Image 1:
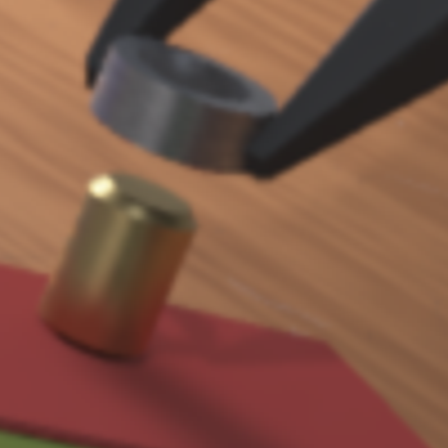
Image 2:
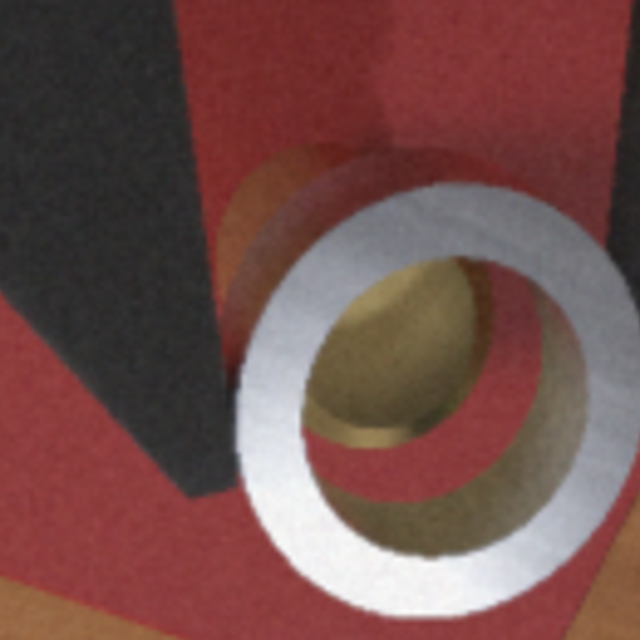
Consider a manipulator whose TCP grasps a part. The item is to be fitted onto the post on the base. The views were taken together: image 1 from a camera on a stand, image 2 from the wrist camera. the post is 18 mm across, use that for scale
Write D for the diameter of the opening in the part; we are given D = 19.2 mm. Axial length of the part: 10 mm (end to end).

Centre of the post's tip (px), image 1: (149, 192)
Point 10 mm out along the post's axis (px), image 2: (415, 366)
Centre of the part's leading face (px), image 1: (171, 135)
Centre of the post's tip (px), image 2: (383, 331)
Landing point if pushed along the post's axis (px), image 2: (378, 331)
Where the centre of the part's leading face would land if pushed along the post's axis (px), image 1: (147, 191)
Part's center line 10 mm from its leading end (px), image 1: (194, 77)
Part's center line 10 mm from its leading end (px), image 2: (445, 414)
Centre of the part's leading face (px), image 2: (408, 365)
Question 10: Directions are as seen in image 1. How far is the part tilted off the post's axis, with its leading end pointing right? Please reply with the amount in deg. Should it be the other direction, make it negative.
+1
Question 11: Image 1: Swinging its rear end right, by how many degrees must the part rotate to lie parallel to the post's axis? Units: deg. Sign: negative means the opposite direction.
+1
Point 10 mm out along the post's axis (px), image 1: (174, 134)
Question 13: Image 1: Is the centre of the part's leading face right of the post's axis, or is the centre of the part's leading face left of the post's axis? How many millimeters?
0 mm
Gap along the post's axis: 10 mm
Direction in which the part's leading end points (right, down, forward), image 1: [-0.36, 0.92, 0.15]
